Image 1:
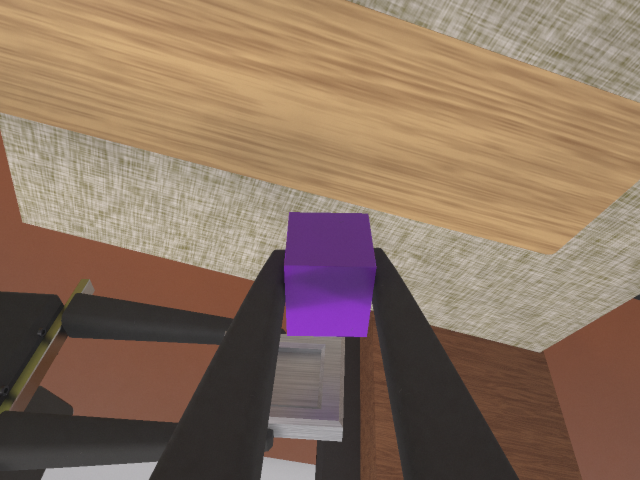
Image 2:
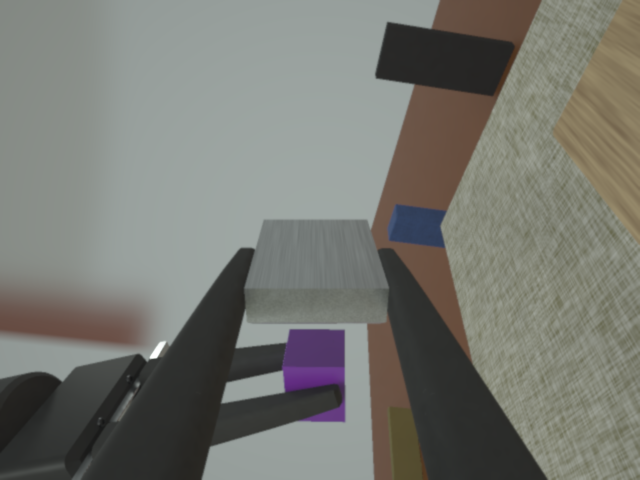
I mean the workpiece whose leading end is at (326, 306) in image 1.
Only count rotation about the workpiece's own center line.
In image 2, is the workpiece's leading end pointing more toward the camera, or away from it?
toward
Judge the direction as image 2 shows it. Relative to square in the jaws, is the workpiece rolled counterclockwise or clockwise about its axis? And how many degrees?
0°
